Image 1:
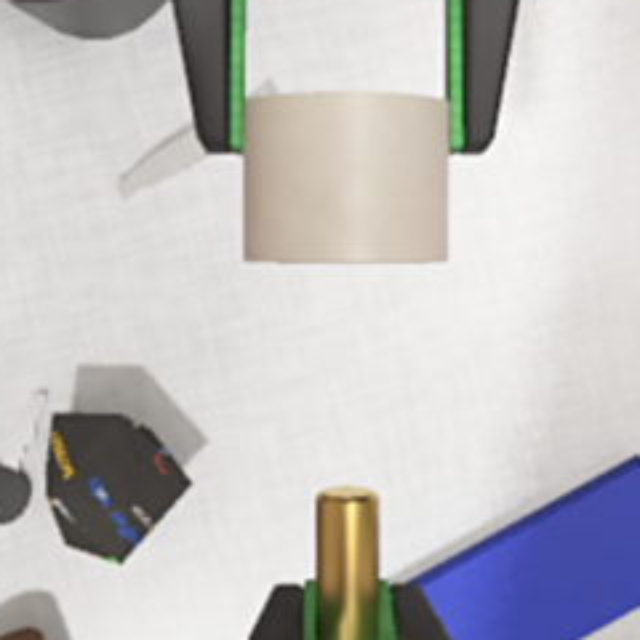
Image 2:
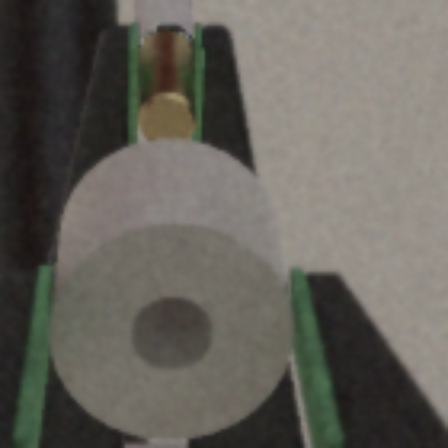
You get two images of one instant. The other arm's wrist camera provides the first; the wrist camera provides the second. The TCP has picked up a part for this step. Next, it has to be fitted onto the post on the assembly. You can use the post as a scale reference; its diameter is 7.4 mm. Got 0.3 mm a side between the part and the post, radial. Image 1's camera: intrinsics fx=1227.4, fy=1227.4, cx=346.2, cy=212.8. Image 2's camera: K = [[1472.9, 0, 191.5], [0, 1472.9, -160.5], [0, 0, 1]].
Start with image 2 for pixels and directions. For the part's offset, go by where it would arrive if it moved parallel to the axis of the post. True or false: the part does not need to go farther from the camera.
True

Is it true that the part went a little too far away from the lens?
Yes

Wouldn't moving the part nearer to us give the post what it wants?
Yes
